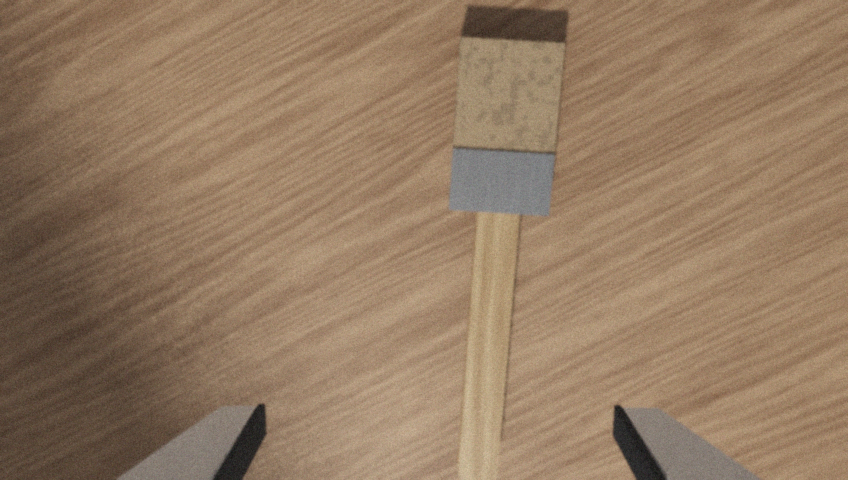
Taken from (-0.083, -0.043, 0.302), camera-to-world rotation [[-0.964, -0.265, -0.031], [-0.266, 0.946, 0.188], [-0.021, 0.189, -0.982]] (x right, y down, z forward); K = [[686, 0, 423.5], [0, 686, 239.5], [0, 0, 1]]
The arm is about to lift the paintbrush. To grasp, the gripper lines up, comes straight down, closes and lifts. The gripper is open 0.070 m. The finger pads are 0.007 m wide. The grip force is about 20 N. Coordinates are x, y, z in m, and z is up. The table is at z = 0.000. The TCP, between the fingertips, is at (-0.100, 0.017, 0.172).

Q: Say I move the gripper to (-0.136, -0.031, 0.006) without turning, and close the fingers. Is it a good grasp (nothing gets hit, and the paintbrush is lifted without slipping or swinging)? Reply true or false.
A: false
